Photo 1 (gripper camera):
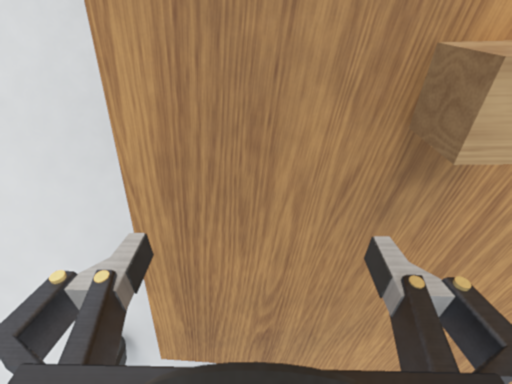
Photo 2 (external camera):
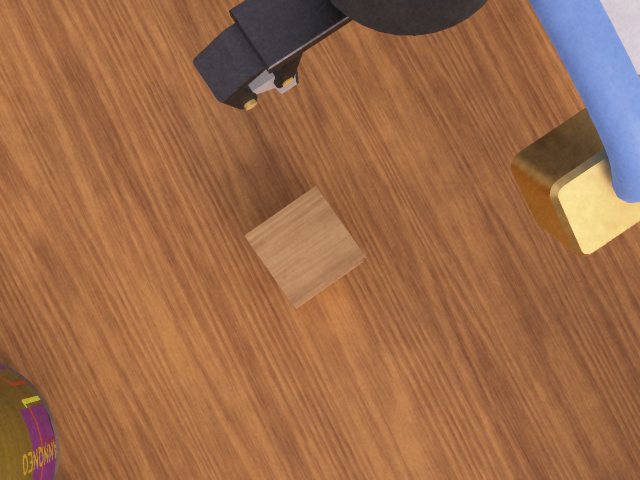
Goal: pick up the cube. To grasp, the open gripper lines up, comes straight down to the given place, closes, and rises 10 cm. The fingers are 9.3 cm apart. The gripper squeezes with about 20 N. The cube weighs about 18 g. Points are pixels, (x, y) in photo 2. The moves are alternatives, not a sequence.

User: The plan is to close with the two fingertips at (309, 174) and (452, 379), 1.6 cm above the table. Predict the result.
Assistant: It slips out as the fingers close.

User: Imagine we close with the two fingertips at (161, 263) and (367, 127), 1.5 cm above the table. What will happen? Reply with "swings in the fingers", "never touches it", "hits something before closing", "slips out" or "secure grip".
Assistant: never touches it

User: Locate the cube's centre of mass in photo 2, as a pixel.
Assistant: (305, 249)

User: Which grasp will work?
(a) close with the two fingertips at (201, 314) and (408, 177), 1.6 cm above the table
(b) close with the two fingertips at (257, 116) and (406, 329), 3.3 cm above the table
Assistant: (a)

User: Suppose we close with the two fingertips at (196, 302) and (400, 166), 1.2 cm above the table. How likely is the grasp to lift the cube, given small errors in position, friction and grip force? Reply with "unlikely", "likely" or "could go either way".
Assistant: likely

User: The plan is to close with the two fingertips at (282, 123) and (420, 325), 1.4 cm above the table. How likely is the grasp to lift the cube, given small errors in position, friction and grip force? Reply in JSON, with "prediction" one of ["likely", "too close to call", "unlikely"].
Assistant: {"prediction": "too close to call"}
